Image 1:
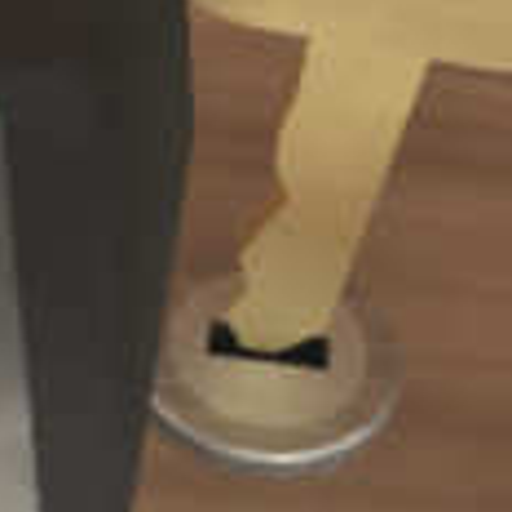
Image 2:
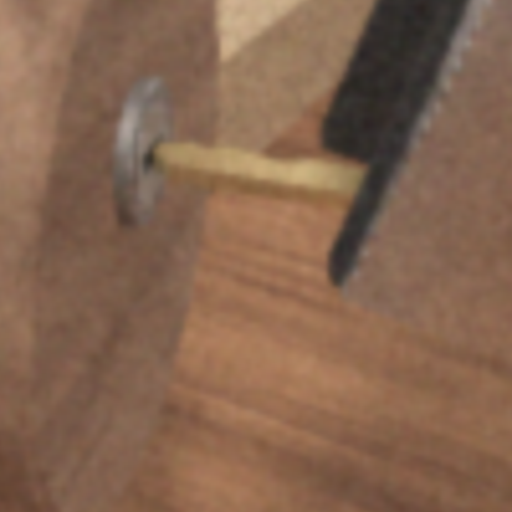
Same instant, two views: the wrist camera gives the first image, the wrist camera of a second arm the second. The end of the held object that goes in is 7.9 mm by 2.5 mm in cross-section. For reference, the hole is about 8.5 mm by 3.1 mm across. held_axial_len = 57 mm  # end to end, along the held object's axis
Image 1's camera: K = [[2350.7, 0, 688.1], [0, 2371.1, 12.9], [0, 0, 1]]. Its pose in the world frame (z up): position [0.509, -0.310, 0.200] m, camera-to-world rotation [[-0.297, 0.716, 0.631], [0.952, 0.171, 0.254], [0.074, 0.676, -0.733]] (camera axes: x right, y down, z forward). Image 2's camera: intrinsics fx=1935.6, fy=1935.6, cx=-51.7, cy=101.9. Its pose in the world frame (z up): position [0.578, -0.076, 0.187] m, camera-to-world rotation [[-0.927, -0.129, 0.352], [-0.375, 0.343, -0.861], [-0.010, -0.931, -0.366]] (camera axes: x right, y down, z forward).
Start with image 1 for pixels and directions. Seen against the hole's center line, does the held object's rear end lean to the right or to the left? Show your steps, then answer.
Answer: Tip at (260, 335)
30 mm back along its center line: (367, 34)
If it were straight, that would be at (343, 28)
The difference has a component of 25.2 px to the right
At about 16.2 px/mm, that's 25.2 / 16.2 = 1.6 mm
Its rear end leans asin(1.6 / 30) = 3° that way, so its tip points to the left
Final answer: right
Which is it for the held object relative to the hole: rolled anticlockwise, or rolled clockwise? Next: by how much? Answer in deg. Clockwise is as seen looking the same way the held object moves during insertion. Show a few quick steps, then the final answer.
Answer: Across its tip, its midline runs from (243, 333) to (277, 338)
Matched to the hole, that would run from (243, 332) to (277, 338)
So it's rolled about 1° anticlockwise
Final answer: anticlockwise, 1 degree
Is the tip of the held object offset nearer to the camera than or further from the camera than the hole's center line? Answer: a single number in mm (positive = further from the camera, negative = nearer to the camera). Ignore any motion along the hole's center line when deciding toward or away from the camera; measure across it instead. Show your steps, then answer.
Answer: Image 1: tip at (260, 335), hole at (268, 346)
Image 2: tip at (155, 157), hole at (152, 154)
Let g be the gap along the axis, d the offset away from image 1's camera, and s the offset to the right in image 1
s ≈ -0.8 mm
In image 1 it looks 0.6 mm out along the axis: 0.64 g + 0.77 d = 0.6
In image 2 it looks 0.4 mm out along the axis: 0.97 g + 0.06 d - 0.23 s = 0.4
Solving: g = 0.2 mm, d = 0.6 mm
Final answer: 0.6
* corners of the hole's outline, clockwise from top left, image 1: (209, 320), (329, 336), (328, 371), (206, 355)
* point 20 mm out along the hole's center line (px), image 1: (322, 150)
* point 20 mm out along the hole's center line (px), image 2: (311, 176)
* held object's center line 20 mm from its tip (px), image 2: (312, 181)
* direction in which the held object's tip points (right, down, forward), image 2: [-0.91, -0.14, 0.39]
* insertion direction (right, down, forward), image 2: [-0.93, -0.13, 0.34]
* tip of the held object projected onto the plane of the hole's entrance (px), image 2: (154, 156)
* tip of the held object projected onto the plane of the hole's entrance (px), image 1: (260, 337)
